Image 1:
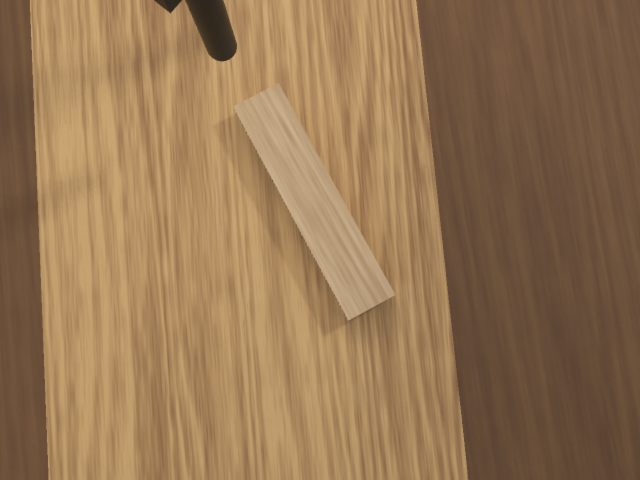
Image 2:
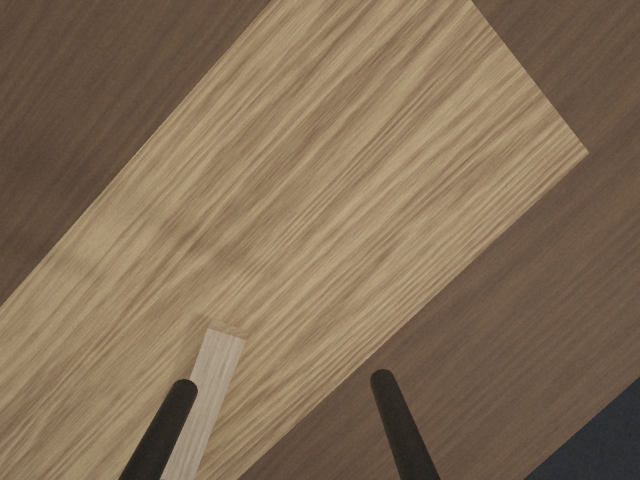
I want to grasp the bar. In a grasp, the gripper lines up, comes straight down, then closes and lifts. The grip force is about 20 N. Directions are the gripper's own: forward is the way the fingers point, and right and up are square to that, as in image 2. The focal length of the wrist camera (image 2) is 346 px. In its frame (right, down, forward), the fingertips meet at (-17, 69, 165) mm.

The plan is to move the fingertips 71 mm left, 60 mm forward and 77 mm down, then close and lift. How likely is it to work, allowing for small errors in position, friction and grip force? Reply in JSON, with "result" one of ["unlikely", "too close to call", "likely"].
{"result": "unlikely"}

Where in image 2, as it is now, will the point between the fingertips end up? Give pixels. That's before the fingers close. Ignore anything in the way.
(188, 435)

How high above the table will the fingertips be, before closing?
16 mm

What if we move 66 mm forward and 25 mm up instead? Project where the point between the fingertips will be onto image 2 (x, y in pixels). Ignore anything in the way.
(287, 286)

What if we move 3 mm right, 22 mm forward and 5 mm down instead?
(292, 367)
